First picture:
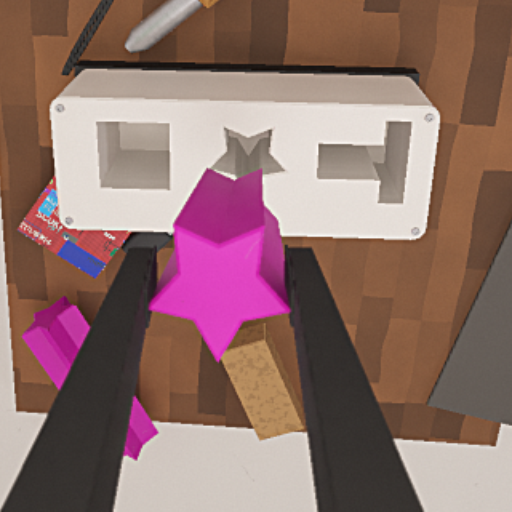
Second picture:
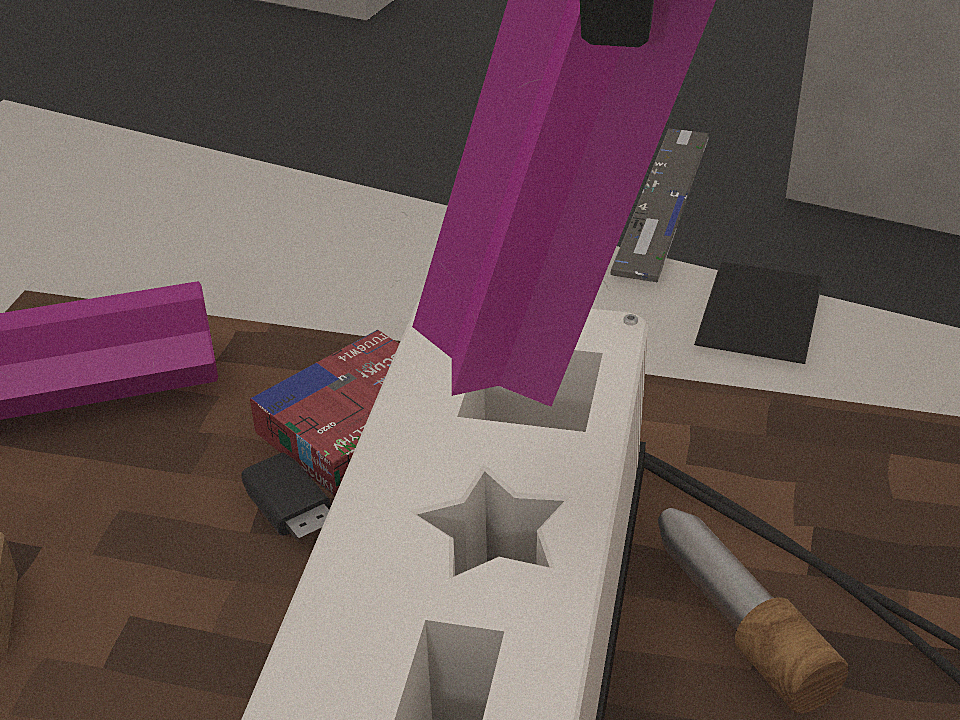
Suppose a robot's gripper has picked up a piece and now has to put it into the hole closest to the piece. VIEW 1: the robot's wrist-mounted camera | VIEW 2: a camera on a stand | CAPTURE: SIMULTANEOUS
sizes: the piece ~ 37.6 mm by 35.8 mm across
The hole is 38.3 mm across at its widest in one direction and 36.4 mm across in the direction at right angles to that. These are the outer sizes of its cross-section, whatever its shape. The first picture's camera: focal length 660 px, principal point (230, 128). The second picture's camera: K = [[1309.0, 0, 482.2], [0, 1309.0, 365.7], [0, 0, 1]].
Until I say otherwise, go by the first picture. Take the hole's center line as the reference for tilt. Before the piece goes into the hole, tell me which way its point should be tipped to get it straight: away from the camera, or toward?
Toward
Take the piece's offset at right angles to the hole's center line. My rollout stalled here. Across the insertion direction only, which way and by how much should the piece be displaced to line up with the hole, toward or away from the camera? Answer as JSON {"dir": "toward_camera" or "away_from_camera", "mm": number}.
{"dir": "toward_camera", "mm": 0.8}
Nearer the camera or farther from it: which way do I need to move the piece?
Nearer the camera.
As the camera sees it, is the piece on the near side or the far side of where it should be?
the far side
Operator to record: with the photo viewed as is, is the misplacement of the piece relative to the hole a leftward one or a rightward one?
Leftward
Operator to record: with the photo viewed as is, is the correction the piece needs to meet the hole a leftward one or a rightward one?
Rightward
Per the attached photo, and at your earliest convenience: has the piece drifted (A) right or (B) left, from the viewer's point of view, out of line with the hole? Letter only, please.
B
